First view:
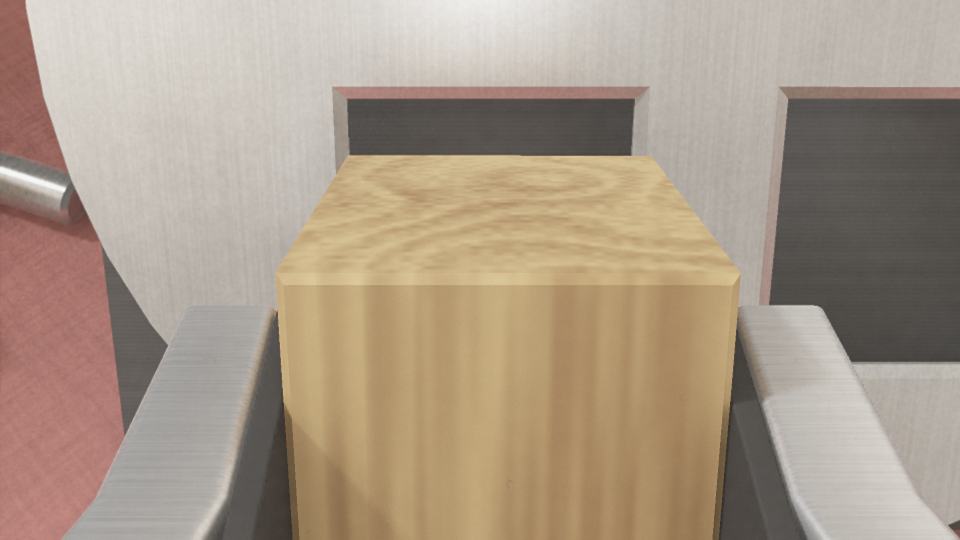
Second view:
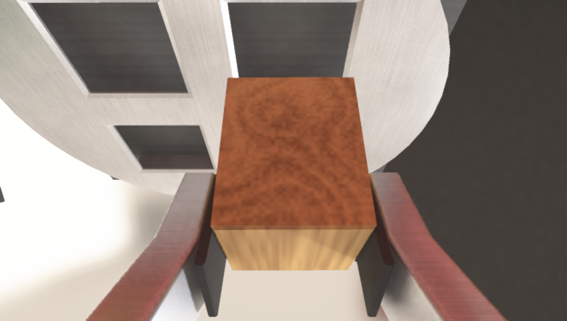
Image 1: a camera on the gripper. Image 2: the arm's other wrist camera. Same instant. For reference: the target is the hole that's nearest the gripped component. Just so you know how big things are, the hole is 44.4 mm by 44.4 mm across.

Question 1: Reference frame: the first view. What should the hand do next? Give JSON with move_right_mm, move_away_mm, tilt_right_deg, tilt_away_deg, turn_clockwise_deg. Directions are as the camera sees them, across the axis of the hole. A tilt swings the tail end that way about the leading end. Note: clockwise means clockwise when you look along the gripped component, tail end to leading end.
{"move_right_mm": -0.8, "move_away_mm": 0.7, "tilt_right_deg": 0, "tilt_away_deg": 0, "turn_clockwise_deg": 0}
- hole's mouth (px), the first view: (490, 239)
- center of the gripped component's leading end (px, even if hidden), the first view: (498, 296)
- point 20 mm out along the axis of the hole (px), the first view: (491, 279)
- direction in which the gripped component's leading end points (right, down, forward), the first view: [0.00, -0.31, 0.95]
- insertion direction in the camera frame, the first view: [0.00, -0.31, 0.95]
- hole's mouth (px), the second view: (290, 56)
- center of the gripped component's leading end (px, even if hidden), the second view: (289, 115)
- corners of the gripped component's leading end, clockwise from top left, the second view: (230, 77), (350, 77), (335, 145), (242, 145)
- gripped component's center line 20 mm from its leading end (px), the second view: (290, 164)
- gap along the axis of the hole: 29.4 mm
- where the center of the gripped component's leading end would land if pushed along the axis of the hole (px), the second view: (288, 57)
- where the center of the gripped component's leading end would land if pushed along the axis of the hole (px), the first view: (495, 234)
